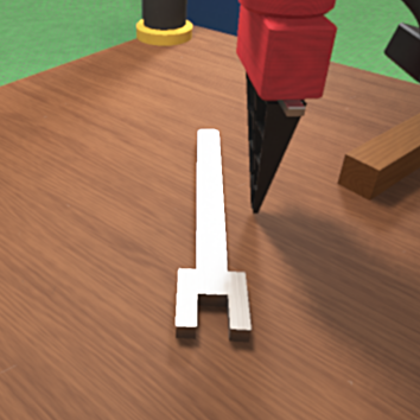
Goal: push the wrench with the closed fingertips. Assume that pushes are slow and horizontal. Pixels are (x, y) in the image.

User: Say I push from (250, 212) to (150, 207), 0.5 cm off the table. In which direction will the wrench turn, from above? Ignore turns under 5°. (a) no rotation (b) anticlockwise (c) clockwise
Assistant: b
